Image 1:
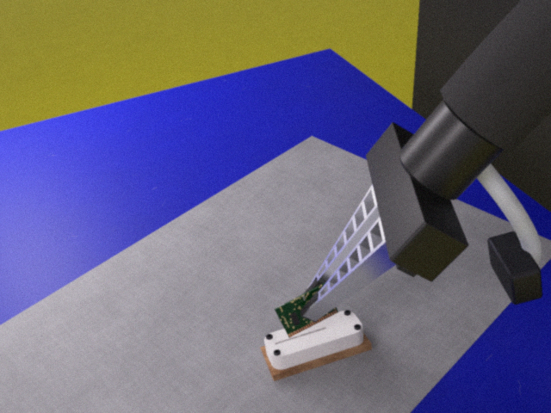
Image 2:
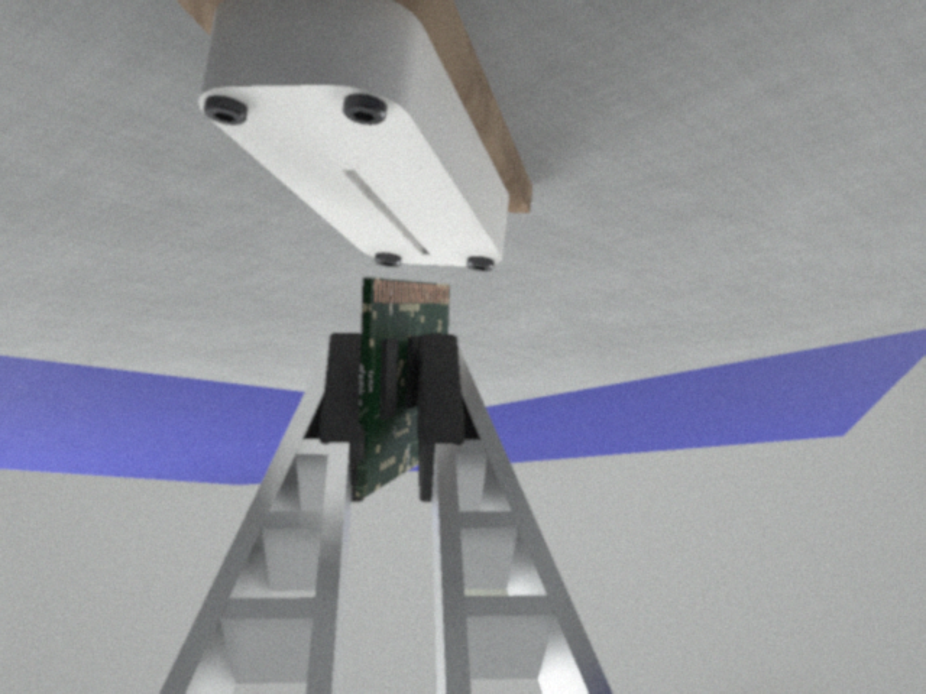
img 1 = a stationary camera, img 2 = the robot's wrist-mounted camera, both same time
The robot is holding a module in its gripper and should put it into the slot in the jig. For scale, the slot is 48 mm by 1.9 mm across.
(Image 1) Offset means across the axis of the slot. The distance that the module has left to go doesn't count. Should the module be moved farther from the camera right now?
Yes

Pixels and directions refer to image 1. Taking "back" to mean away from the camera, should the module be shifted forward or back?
back

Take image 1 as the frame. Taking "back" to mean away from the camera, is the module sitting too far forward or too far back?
too far forward

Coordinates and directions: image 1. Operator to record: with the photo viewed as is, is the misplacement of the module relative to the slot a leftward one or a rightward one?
Rightward

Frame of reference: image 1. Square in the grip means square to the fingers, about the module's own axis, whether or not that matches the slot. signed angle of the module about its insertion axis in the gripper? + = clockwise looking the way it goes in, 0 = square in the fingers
-19°

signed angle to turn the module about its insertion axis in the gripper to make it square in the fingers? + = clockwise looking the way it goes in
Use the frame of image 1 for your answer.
+19°

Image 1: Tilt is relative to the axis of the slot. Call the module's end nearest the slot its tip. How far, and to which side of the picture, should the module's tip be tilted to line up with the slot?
14° to the left

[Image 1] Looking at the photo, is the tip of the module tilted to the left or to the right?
To the right.

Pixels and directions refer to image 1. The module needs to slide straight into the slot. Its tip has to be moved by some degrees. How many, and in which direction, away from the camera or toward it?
5 degrees, toward the camera.

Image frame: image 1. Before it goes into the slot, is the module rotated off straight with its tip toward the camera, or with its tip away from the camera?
It's rotated with its tip away from the camera.
